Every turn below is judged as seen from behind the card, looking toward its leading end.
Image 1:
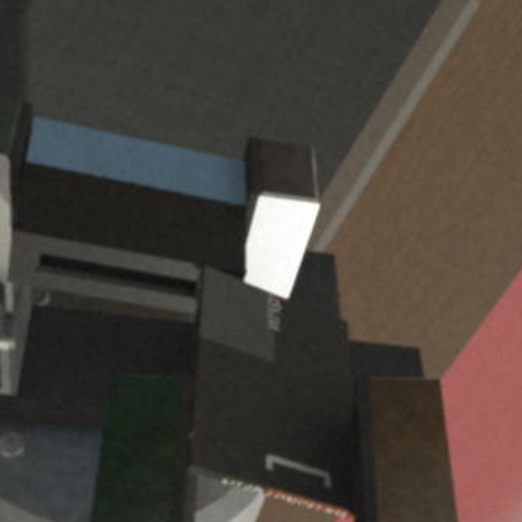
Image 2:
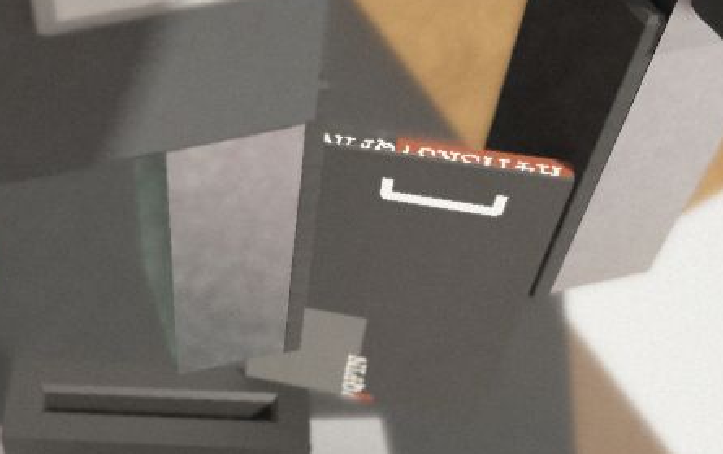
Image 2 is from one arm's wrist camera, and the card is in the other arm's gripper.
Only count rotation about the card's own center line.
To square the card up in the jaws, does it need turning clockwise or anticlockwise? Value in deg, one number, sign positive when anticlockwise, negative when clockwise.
+30
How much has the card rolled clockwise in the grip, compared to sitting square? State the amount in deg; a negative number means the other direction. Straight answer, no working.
+30
